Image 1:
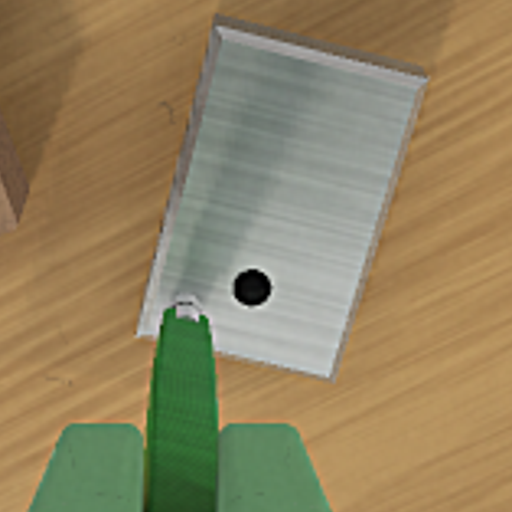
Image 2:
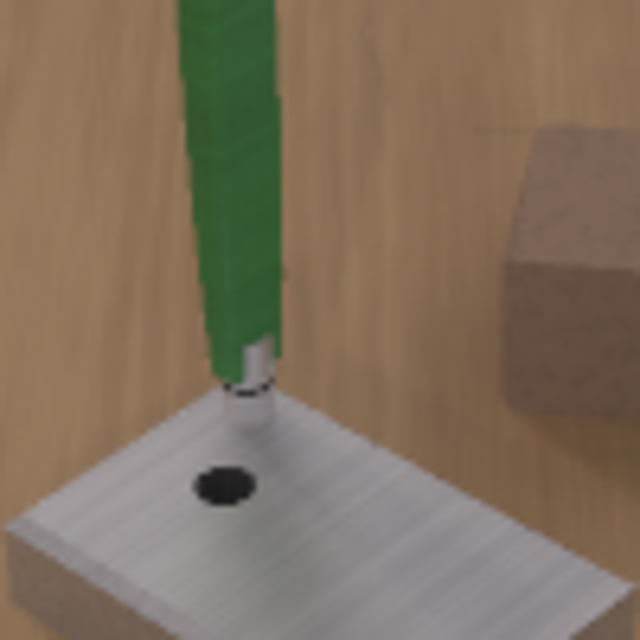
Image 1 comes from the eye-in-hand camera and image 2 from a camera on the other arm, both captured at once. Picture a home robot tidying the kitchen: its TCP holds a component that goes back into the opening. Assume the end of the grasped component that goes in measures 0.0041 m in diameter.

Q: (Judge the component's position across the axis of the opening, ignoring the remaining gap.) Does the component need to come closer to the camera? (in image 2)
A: Yes.

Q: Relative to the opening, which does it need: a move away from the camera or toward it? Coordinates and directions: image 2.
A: toward

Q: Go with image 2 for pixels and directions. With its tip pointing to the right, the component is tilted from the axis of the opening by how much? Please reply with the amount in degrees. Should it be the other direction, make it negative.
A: 0
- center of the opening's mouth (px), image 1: [252, 288]
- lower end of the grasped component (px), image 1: [185, 309]
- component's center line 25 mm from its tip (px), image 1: [183, 389]
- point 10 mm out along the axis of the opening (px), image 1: [254, 317]
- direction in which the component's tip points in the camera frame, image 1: [0.01, -0.40, 0.92]
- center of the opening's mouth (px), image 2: [224, 485]
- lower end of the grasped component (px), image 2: [249, 411]
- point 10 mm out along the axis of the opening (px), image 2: [217, 378]
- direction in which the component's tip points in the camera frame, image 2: [0.06, 0.83, 0.56]
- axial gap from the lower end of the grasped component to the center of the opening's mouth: 0.5 mm
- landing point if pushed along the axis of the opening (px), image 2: [249, 416]
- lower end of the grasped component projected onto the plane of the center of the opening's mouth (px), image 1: [185, 307]

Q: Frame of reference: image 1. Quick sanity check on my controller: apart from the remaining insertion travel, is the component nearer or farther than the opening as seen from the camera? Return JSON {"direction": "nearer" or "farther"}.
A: {"direction": "farther"}

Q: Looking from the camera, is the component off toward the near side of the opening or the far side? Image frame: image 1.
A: Far side
